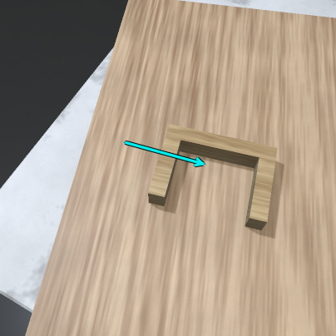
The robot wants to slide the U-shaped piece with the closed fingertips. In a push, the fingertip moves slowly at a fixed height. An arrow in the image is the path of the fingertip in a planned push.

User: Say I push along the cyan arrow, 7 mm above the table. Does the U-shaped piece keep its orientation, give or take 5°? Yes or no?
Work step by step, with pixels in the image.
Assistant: The push goes from [125, 142] to [202, 163].
In the image, it goes mostly right.
The center of mass is at [215, 165].
The push's line passes through the center of mass.
Pushing right, through the center of mass, slides it with almost no turn.
Answer: Yes
